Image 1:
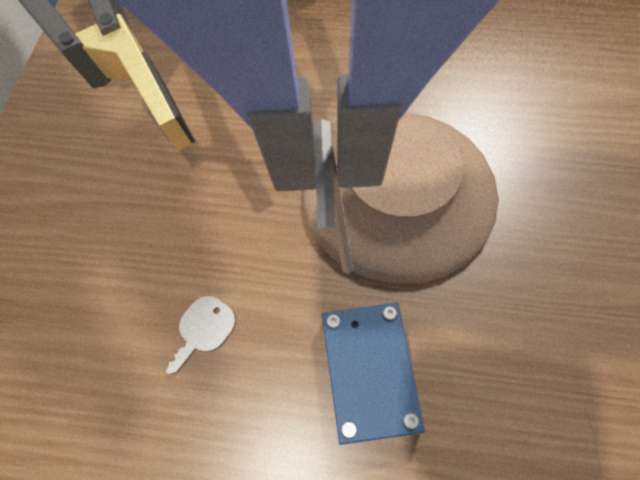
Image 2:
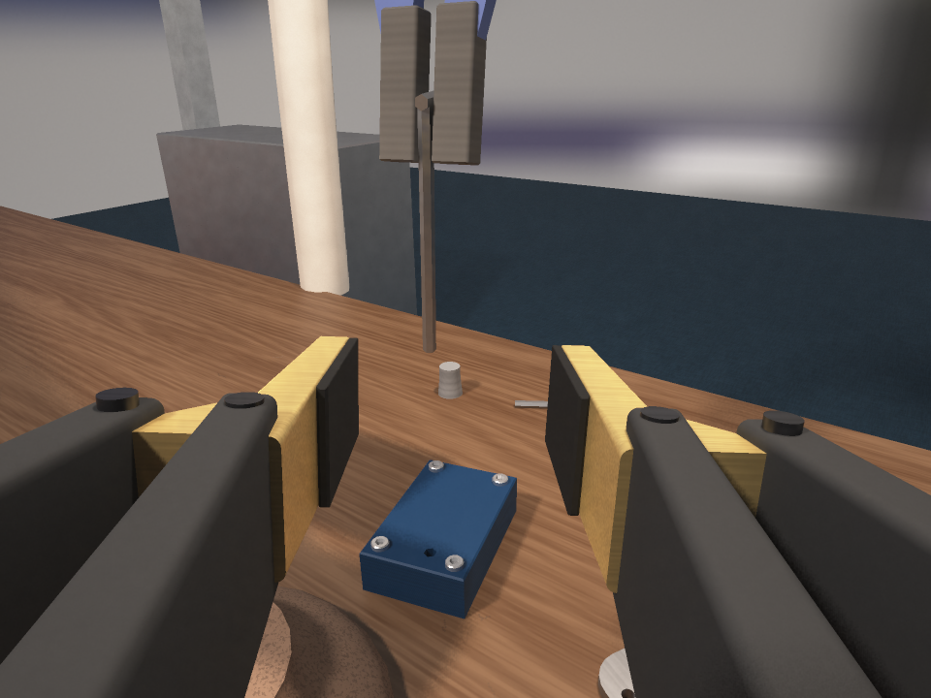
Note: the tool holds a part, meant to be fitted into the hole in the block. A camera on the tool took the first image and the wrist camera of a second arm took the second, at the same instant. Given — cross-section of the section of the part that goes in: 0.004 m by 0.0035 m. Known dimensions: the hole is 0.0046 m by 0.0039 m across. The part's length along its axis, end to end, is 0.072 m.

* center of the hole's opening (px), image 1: (354, 324)
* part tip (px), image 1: (347, 268)
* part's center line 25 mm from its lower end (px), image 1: (341, 233)
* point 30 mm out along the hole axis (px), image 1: (355, 307)
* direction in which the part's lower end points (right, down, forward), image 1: [0.13, 0.47, 0.87]
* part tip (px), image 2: (429, 350)
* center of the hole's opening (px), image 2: (430, 552)
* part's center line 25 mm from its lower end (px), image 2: (428, 272)
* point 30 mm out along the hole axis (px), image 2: (426, 481)
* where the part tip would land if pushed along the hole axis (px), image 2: (437, 555)
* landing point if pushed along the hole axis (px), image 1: (348, 324)
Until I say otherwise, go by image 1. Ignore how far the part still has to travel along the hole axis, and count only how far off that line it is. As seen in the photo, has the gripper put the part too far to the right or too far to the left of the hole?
It has put it too far to the left.
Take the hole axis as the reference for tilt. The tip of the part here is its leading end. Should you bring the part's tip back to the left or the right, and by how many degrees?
The left, 4°
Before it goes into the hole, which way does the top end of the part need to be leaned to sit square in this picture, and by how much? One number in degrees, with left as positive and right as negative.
-4°
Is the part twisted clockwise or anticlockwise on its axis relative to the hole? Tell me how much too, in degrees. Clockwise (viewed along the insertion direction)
5° clockwise
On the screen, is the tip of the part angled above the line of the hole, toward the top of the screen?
No
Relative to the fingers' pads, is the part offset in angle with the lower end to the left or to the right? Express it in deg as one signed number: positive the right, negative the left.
5
